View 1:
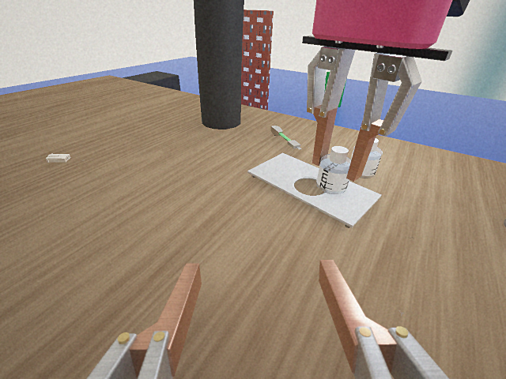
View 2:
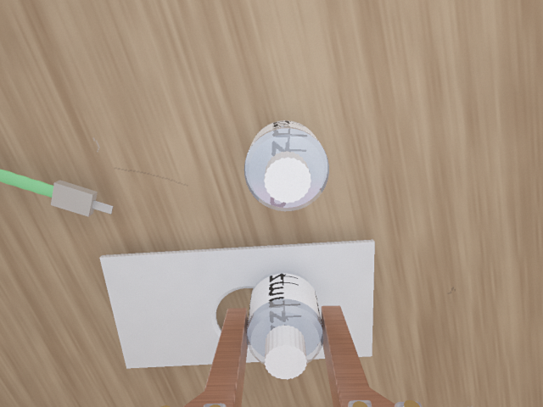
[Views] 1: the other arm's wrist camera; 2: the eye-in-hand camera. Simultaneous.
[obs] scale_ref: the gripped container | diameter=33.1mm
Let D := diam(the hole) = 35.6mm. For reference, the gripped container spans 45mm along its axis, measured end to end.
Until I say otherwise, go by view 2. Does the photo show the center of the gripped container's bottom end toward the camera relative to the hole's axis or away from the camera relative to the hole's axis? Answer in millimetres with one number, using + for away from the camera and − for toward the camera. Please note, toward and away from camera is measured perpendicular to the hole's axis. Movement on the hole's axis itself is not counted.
-15
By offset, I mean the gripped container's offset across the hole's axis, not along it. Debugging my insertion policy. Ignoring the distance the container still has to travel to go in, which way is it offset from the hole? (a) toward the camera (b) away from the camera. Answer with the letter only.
a
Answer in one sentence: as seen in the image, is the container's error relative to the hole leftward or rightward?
Its error is rightward.
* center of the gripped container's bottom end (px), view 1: (331, 186)
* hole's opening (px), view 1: (310, 185)
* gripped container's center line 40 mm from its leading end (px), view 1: (338, 154)
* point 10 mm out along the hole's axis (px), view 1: (311, 177)
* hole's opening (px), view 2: (249, 319)
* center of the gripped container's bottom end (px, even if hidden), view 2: (283, 297)
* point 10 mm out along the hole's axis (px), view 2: (247, 331)
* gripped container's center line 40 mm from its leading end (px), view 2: (285, 353)
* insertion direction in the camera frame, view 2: [0.01, -0.32, 0.95]
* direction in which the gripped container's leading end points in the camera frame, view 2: [0.01, -0.32, 0.95]
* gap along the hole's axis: 1 mm
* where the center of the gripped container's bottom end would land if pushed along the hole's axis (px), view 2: (283, 295)
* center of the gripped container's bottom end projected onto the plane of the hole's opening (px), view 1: (330, 187)
